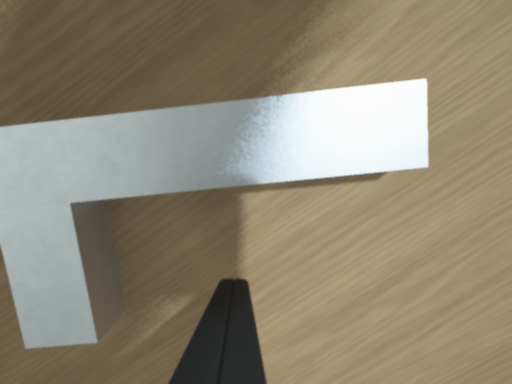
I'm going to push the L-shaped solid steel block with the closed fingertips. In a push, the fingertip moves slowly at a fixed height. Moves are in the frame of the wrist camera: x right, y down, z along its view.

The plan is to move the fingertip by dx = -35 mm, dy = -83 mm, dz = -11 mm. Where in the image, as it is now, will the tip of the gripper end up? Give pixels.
[124, 40]

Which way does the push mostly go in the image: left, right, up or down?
up

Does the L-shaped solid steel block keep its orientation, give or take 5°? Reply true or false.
false
